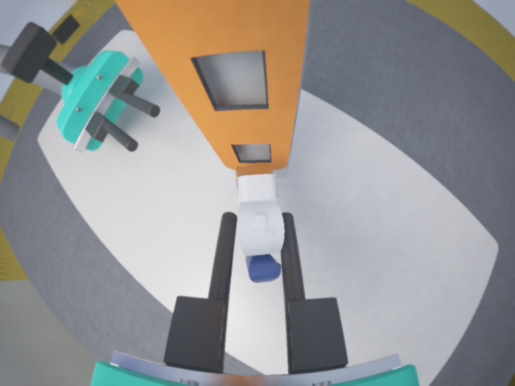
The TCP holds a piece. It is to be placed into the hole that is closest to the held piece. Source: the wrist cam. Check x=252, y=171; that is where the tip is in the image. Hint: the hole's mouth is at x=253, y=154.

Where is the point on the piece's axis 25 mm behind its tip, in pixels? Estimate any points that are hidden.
x=256, y=217
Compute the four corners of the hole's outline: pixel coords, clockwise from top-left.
x=232, y=145, x=269, y=144, x=270, y=162, x=240, y=162
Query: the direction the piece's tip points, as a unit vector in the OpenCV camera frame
[-0.09, -0.99, 0.12]
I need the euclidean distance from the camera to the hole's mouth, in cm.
11.9 cm
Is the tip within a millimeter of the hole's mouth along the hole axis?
No
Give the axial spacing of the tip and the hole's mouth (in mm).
9
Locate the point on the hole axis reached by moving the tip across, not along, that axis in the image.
x=252, y=170
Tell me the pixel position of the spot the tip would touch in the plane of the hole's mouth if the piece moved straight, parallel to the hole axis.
x=252, y=155
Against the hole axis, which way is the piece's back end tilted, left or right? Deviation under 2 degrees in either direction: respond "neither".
Right
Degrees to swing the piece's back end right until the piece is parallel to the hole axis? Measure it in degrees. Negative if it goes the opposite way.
-6
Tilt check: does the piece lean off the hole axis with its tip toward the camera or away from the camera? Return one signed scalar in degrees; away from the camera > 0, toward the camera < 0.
-4
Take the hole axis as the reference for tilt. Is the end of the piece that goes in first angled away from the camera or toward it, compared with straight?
toward
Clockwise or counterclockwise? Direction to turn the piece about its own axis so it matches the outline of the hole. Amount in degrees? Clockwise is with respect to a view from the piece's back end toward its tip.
10 degrees counterclockwise
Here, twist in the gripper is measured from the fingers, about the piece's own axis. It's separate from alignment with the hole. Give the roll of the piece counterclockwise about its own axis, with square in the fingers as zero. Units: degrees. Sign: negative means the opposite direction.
-5
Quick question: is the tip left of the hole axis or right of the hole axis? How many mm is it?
0 mm
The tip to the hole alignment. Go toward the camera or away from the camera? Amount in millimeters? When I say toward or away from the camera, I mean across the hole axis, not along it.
2 mm toward
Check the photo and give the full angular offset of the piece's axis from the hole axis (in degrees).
7
